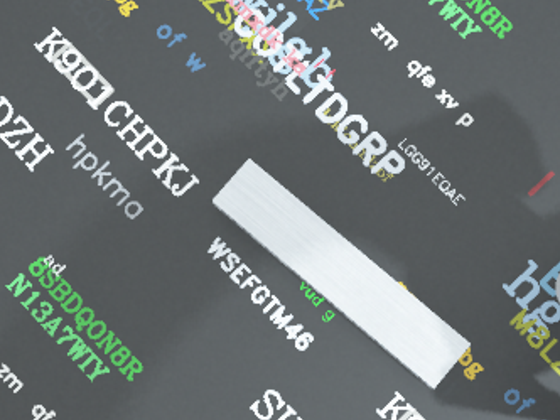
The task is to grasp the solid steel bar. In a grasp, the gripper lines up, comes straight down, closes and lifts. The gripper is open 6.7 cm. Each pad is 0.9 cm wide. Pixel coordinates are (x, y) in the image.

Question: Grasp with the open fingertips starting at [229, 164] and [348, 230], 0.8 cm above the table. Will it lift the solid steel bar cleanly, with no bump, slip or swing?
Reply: No.
